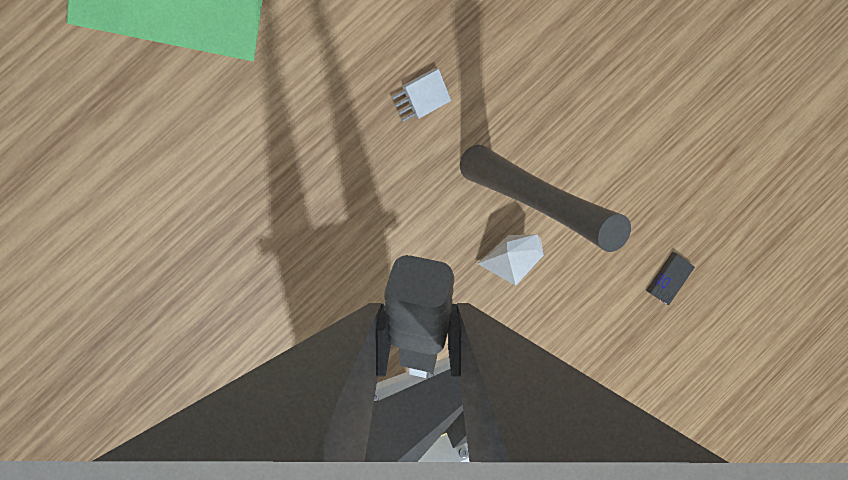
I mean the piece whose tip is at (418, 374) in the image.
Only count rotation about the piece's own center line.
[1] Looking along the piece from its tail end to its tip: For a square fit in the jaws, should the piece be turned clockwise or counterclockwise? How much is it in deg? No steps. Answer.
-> 13 degrees counterclockwise

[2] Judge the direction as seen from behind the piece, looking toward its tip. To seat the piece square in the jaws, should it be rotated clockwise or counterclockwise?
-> counterclockwise
